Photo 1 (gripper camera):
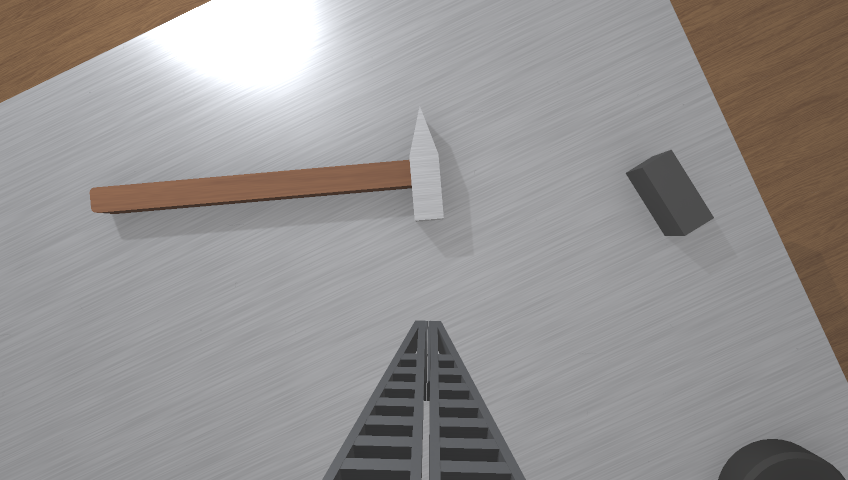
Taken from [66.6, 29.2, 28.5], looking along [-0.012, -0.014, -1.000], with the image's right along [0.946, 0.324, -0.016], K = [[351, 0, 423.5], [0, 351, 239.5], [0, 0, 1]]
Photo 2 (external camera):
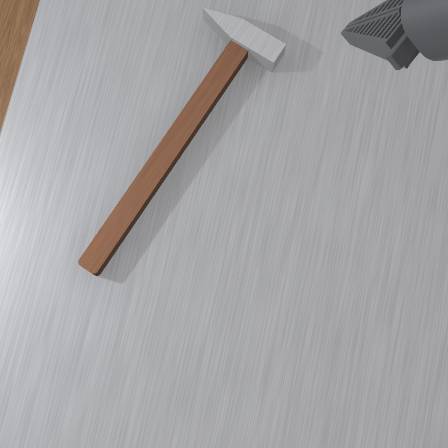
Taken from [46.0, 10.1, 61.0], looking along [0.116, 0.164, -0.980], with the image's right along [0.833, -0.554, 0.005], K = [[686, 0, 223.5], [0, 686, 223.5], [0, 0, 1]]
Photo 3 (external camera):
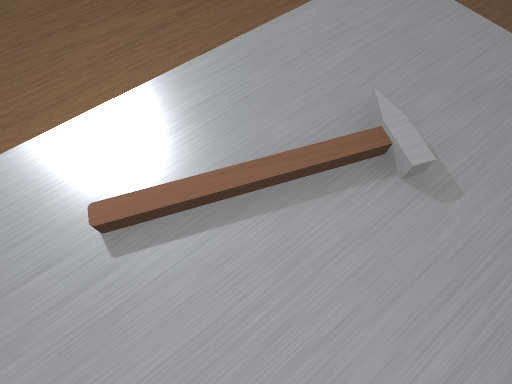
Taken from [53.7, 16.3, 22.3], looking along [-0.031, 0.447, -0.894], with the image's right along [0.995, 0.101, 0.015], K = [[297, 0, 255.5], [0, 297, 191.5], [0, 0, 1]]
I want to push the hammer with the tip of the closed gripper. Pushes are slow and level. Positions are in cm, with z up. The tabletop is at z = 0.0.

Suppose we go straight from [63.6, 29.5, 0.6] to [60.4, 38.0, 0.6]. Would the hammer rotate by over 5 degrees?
Yes
